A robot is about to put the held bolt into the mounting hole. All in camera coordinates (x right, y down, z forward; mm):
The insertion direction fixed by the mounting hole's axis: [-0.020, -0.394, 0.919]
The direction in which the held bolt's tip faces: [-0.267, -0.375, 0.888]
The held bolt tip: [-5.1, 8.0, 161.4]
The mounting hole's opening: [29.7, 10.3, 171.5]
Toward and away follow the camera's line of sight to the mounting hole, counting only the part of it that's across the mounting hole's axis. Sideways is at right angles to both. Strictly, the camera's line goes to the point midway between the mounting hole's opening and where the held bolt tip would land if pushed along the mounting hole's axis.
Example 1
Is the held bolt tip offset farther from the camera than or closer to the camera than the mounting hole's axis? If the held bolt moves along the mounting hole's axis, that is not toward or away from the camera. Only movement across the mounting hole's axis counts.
Closer
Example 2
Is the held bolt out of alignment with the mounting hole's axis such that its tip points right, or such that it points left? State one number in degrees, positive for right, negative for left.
-14
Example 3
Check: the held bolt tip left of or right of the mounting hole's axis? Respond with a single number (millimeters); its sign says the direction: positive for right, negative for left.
-33
